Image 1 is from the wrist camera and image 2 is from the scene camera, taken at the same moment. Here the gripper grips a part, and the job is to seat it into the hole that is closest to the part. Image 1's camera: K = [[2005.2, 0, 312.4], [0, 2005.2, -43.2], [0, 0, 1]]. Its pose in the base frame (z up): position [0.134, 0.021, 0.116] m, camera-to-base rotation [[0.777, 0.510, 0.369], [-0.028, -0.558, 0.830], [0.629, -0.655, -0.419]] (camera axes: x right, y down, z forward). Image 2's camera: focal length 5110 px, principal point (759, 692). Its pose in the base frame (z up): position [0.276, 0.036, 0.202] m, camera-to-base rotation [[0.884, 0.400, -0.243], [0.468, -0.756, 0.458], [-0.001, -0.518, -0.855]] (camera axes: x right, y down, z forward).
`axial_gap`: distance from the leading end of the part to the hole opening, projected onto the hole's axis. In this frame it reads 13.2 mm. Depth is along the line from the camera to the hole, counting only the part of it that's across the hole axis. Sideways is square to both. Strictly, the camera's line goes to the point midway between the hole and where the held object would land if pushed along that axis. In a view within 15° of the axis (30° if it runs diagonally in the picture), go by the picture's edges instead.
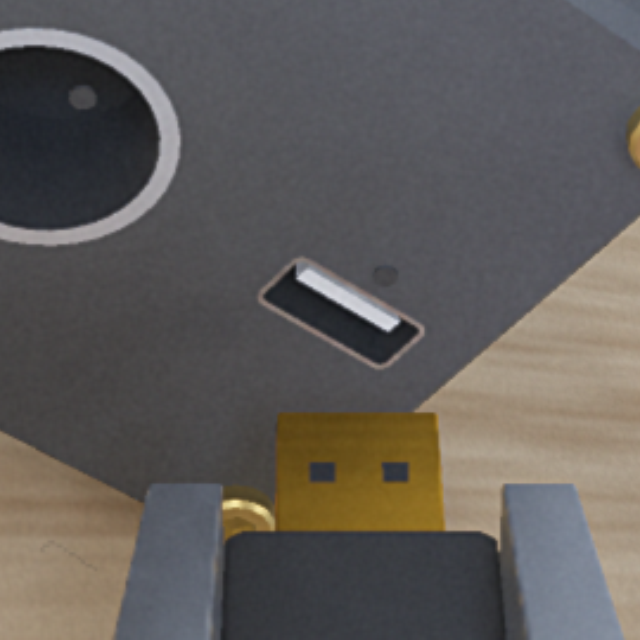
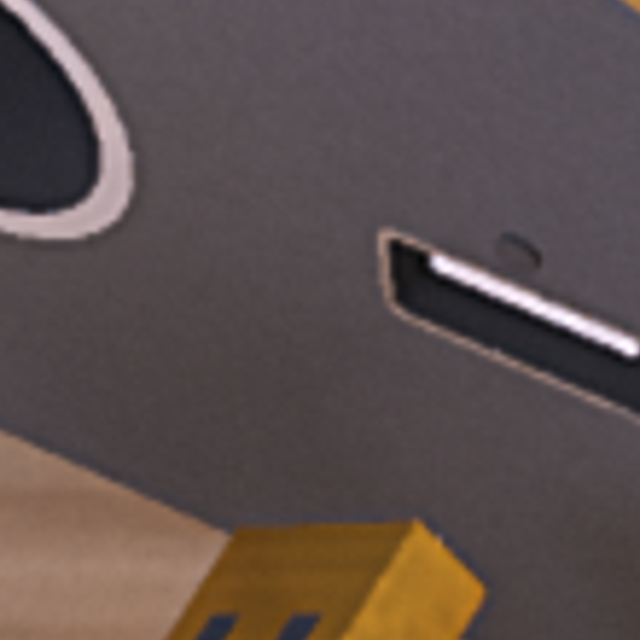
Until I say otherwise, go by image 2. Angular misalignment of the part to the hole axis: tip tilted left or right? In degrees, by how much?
left, 2 degrees

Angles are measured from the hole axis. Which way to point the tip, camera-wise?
Away from the camera.

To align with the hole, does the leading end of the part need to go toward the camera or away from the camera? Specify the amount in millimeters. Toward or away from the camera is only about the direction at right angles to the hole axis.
away, 0.9 mm

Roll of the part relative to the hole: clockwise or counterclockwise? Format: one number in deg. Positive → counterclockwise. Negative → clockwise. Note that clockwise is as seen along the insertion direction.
39

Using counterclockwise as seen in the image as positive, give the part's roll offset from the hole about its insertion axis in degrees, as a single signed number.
39
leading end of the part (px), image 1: (357, 430)
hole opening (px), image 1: (341, 313)
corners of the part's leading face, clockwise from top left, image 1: (276, 410), (438, 410), (435, 449), (277, 449)
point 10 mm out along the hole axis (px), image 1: (347, 405)
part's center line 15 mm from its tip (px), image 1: (361, 601)
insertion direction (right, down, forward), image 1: [-0.03, -0.56, 0.83]
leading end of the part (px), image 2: (362, 555)
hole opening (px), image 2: (525, 329)
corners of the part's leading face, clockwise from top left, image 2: (236, 522), (422, 516), (493, 590), (306, 592)
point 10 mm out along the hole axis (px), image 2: (403, 509)
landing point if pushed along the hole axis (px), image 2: (524, 316)
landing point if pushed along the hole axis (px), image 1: (349, 307)
